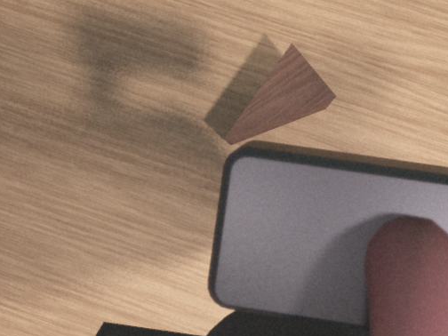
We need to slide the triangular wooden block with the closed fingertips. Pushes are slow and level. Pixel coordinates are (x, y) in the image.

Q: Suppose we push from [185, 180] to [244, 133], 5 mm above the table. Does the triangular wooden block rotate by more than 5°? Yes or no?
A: No
